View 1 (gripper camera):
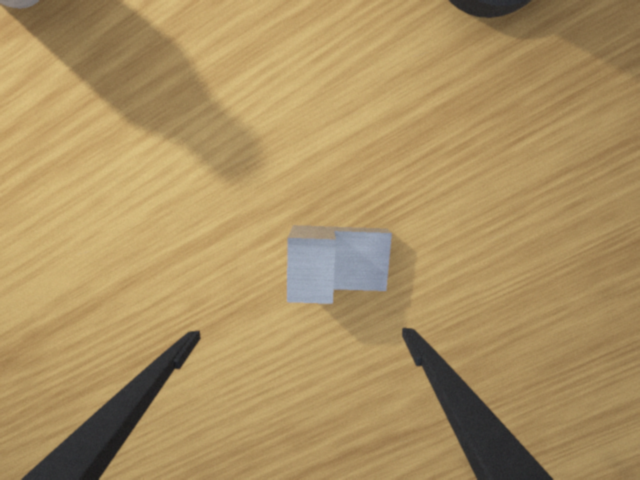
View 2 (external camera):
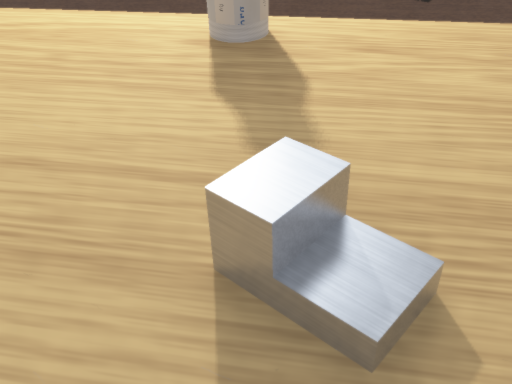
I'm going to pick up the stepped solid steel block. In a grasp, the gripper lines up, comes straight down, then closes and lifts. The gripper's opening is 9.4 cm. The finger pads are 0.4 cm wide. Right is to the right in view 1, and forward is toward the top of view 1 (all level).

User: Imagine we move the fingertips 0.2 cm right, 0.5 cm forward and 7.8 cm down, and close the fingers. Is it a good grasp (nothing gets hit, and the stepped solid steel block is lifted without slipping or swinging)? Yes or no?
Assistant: Yes

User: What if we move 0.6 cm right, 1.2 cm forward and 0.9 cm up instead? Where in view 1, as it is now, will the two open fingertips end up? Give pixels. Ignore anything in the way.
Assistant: (203, 320) and (423, 317)

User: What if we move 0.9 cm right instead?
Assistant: (219, 334) and (420, 331)

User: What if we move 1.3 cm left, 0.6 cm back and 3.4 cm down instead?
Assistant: (201, 311) and (363, 308)

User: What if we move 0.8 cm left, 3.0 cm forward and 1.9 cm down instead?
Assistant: (193, 261) and (380, 258)

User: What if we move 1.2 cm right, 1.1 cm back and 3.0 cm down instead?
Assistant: (242, 323) and (407, 320)

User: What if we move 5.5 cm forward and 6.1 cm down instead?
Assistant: (229, 200) and (382, 198)

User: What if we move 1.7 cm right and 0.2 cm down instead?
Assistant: (239, 331) and (437, 329)

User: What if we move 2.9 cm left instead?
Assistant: (138, 334) and (339, 331)
